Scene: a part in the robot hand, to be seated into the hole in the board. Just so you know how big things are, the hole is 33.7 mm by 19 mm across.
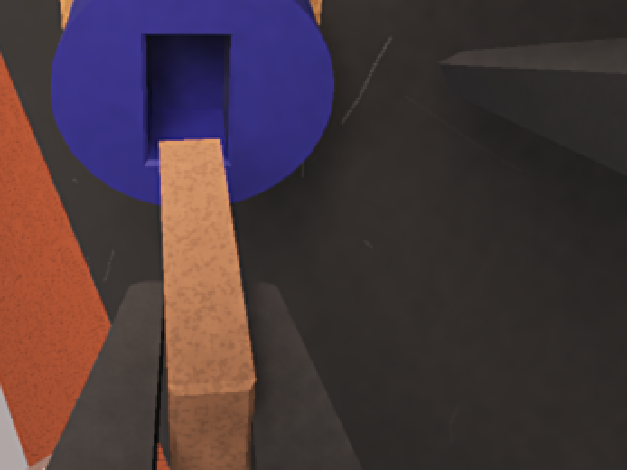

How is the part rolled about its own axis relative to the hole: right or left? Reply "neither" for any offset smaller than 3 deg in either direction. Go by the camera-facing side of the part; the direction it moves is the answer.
neither
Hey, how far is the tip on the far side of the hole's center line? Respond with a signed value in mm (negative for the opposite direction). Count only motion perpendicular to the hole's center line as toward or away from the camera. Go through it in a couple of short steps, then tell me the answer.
Tip at [189, 188], hole at [188, 102]
Gap along the axis ≈ 26.9 mm
Pushed straight in, it lands at [188, 111]
Its miss has a component of 9.2 px farther from the camera
Scale that way ≈ 3.69 px/mm
Offset = 9.2 / 3.69 = 2.5 mm
Answer: 2.5
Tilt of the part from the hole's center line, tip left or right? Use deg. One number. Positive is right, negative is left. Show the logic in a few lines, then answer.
Tip at [189, 188]
30 mm back along its center line: [201, 324]
If it were straight, that would be at [191, 313]
The difference has a component of 9.9 px right
At about 6.24 px/mm, that's 9.9 / 6.24 = 1.6 mm
Its rear end leans asin(1.6 / 30) = 3° that way, so its tip points left
Answer: -3
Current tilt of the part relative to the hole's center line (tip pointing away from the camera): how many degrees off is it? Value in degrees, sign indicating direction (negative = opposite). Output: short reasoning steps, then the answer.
Tip at [189, 188]
30 mm back along its center line: [201, 324]
If it were straight, that would be at [191, 313]
The difference has a component of 12.0 px farther from the camera
At about 4.61 px/mm, that's 12.0 / 4.61 = 2.6 mm
Its rear end leans asin(2.6 / 30) = 5° that way, so its tip points closer to the camera
Answer: -5
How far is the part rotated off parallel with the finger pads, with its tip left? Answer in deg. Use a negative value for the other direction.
4
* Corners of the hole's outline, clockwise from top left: [145, 37], [231, 37], [227, 162], [148, 162]
